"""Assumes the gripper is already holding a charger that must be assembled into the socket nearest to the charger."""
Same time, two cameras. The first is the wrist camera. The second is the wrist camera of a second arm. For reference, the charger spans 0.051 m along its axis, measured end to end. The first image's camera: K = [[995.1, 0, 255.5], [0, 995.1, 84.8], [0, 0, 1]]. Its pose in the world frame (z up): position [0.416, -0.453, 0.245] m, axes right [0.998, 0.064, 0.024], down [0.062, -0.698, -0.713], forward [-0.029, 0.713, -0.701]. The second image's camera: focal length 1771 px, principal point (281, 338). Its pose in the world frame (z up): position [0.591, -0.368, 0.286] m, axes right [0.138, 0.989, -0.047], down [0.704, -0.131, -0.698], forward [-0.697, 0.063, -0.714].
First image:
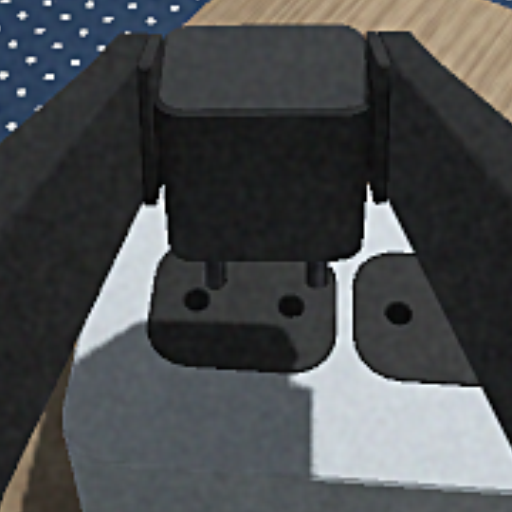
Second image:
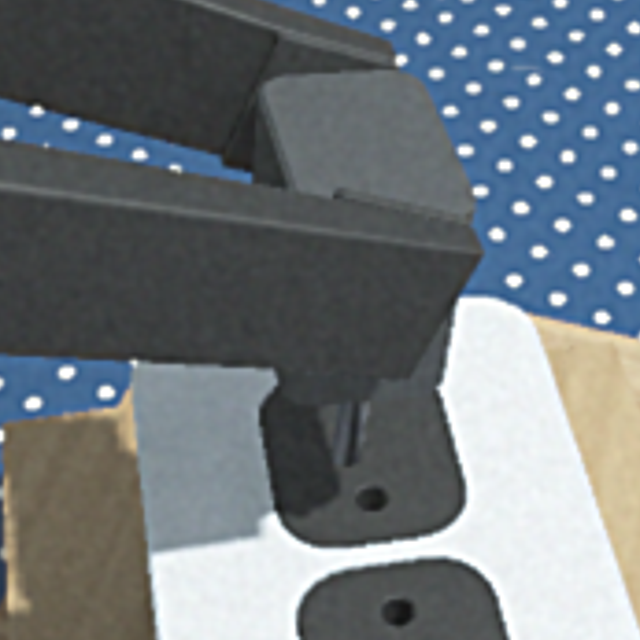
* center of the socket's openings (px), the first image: (243, 302)
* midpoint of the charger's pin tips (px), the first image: (266, 282)
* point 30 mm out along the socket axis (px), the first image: (246, 209)
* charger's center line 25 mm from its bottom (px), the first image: (265, 184)
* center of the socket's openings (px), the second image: (361, 452)
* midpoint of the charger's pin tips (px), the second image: (331, 413)
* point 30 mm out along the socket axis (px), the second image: (357, 318)
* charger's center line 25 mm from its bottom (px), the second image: (346, 287)
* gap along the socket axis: 15.0 mm
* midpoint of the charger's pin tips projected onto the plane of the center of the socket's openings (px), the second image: (334, 476)
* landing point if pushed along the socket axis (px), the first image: (263, 325)
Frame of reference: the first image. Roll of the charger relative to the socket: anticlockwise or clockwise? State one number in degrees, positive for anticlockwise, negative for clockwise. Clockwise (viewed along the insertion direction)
4
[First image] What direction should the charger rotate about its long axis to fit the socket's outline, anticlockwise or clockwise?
clockwise
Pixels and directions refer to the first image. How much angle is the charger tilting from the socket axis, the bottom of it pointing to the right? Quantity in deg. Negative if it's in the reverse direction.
2
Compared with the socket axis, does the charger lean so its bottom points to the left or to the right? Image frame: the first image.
right
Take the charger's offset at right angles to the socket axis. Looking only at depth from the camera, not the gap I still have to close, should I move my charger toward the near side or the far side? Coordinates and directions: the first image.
Toward the far side.
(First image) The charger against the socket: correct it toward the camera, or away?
away
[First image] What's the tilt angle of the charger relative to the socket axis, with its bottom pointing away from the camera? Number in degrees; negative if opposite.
-7
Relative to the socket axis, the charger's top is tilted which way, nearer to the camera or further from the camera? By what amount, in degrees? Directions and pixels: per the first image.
7° further
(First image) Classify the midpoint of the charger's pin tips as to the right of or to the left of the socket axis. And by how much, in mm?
4.2 mm right
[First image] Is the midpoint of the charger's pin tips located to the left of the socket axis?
no
